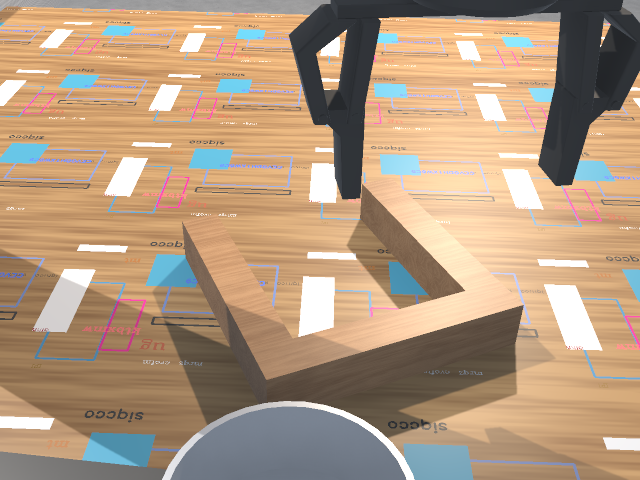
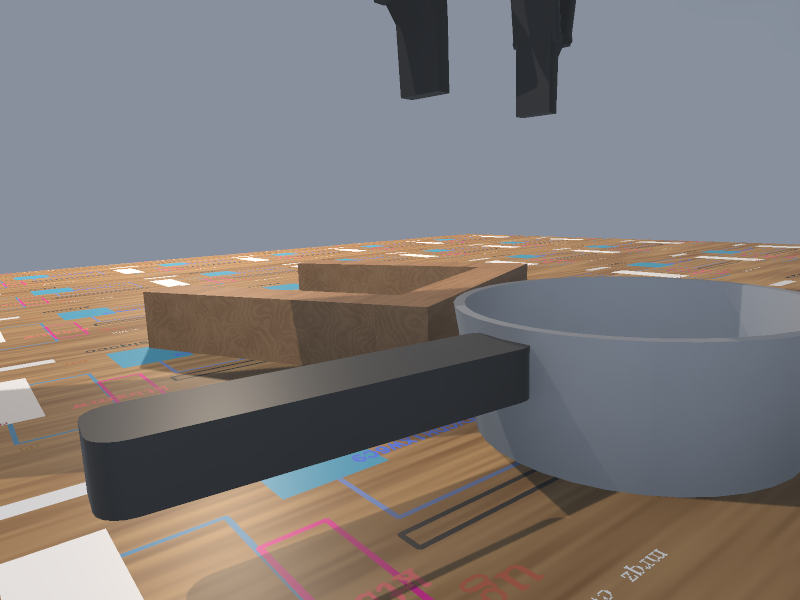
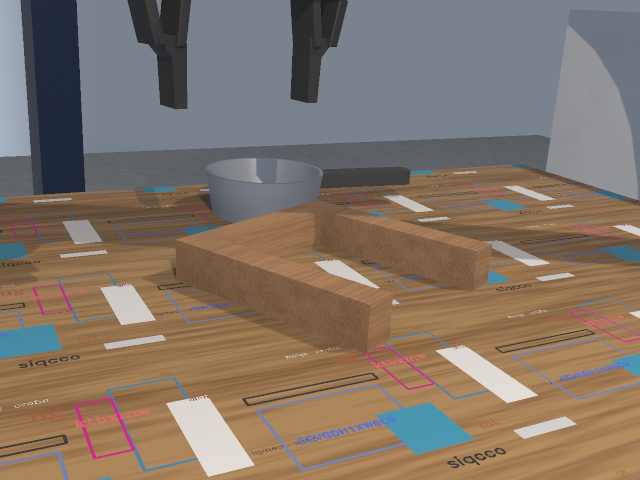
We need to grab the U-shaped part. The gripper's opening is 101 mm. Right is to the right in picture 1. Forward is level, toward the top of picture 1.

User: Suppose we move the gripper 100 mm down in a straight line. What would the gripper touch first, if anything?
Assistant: The U-shaped part
